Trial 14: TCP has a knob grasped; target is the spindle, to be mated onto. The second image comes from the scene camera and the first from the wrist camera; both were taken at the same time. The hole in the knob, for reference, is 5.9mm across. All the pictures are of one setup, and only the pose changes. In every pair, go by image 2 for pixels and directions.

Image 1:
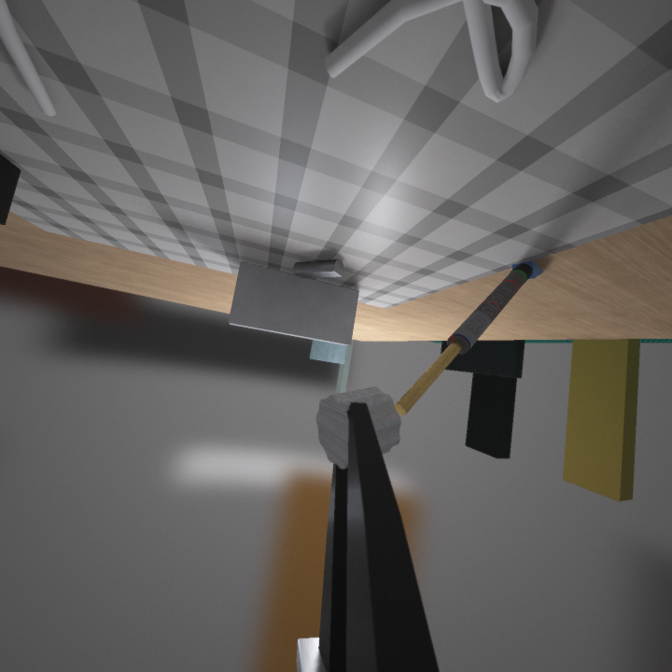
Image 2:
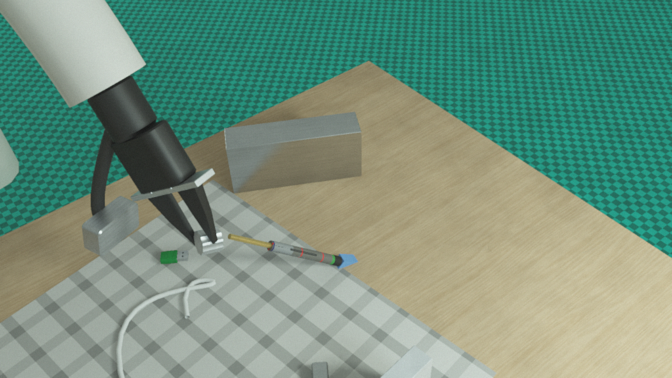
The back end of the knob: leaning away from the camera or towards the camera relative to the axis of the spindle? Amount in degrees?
away, 13°
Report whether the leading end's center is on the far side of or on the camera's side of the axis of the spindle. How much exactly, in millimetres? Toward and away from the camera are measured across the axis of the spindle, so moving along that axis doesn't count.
far side, 1.4 mm
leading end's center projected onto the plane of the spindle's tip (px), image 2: [227, 240]

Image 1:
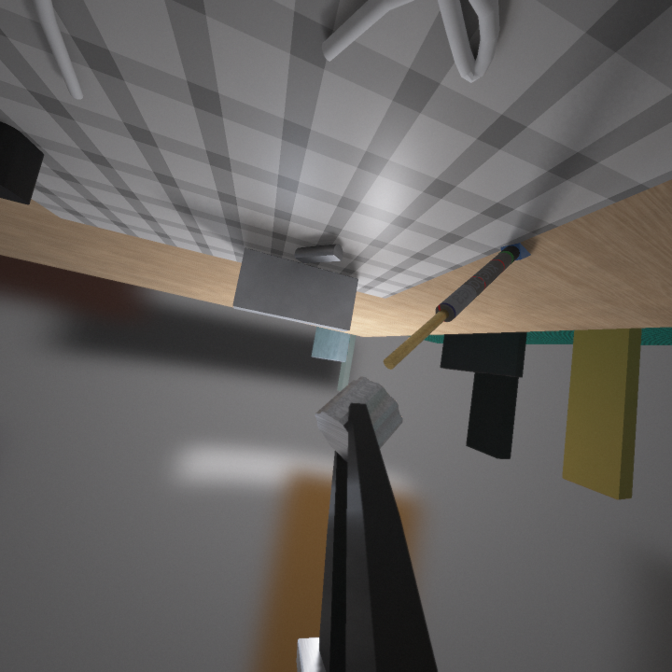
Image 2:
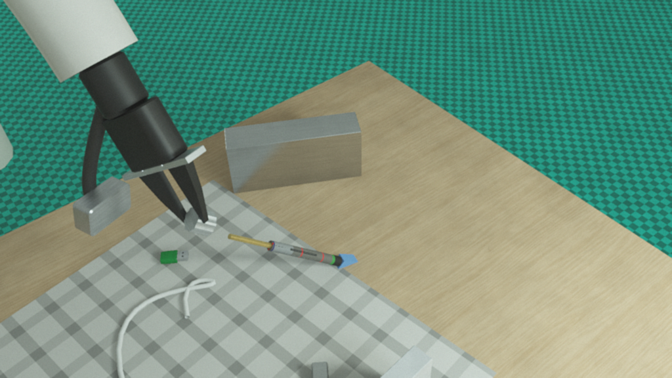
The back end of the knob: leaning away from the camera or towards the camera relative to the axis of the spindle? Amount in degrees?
0°
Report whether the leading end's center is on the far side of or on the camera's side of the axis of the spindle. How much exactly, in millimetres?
far side, 6.6 mm
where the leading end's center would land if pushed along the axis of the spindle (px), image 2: [227, 228]

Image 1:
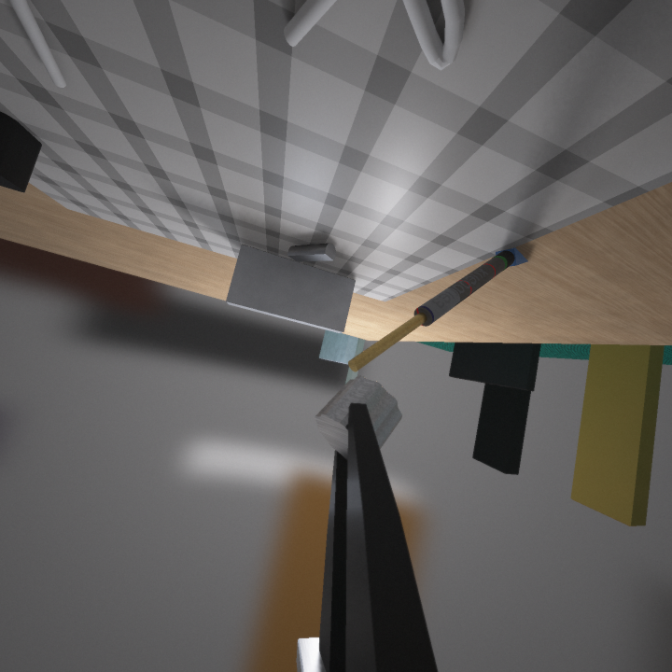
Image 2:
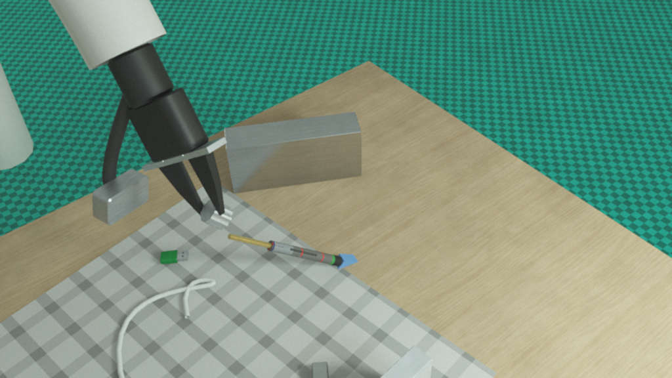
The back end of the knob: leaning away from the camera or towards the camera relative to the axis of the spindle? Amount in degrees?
away, 2°
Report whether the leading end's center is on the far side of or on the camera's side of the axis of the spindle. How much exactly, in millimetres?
far side, 6.9 mm
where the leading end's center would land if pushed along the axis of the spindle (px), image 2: [229, 219]

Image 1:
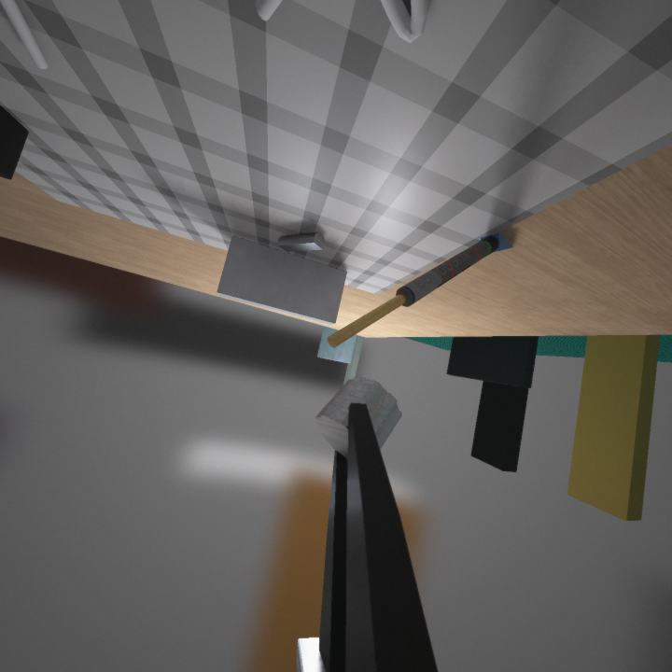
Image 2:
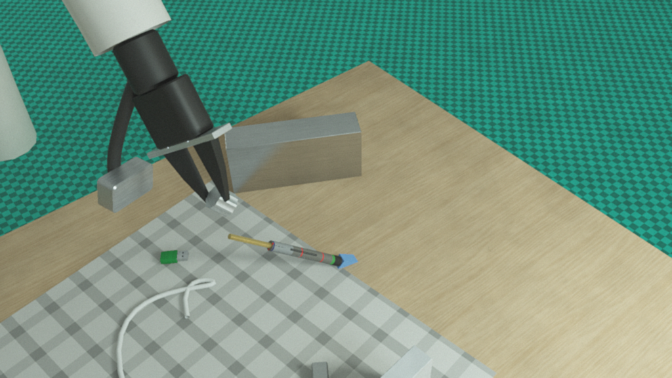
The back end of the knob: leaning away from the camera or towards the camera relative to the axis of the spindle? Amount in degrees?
away, 3°
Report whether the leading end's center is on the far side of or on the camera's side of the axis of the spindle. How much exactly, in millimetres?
far side, 6.3 mm
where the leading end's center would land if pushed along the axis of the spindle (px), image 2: [233, 206]

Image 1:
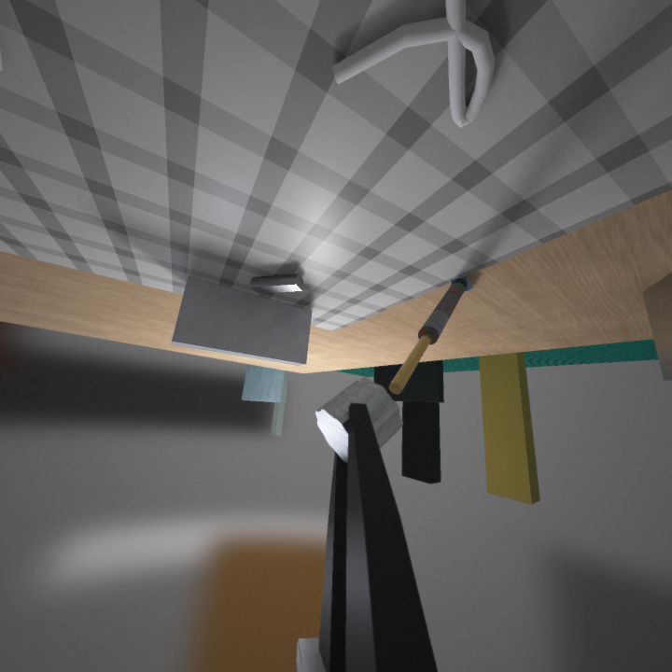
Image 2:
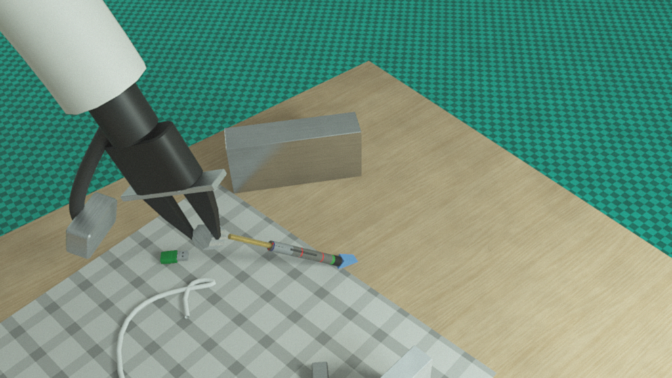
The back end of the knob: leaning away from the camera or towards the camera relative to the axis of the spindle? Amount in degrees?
towards, 16°
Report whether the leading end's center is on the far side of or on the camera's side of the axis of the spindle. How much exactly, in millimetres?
far side, 0.4 mm
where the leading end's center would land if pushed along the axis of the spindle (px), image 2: [228, 239]

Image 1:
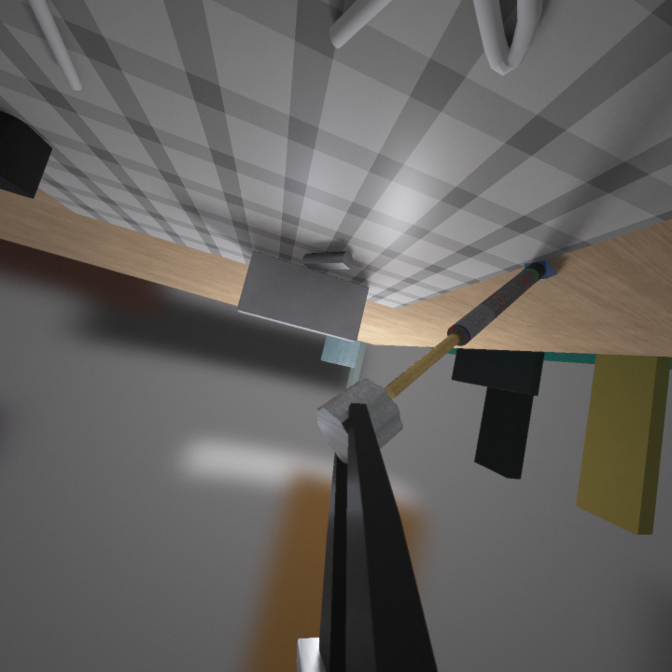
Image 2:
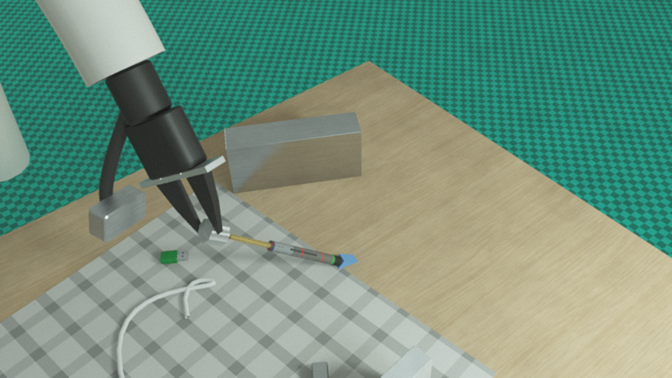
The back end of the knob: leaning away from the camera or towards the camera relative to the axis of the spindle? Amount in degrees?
0°
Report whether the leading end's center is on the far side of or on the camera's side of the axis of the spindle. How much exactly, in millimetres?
far side, 0.3 mm
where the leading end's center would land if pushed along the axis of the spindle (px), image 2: [229, 235]
